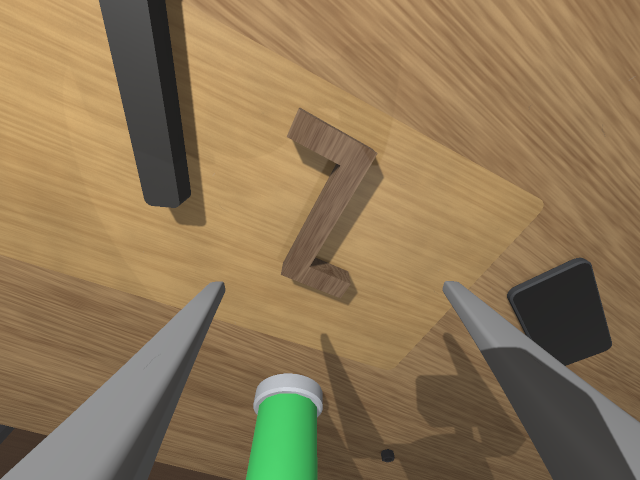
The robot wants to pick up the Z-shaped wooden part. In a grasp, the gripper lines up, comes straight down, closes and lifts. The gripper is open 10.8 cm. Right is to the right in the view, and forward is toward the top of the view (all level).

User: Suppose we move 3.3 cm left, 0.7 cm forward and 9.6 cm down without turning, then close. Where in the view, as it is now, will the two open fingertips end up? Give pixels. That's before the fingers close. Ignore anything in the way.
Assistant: (218, 202) and (353, 203)

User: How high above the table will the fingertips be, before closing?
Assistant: 1.1 cm

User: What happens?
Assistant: It's held firmly, and lifts cleanly.

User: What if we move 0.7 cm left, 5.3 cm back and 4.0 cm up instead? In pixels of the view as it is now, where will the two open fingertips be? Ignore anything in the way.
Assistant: (203, 435) and (440, 432)

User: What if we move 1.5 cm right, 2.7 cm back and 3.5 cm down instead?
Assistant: (271, 284) and (433, 283)

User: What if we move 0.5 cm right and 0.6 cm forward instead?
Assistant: (233, 275) and (456, 275)

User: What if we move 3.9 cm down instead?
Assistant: (243, 246) and (416, 246)
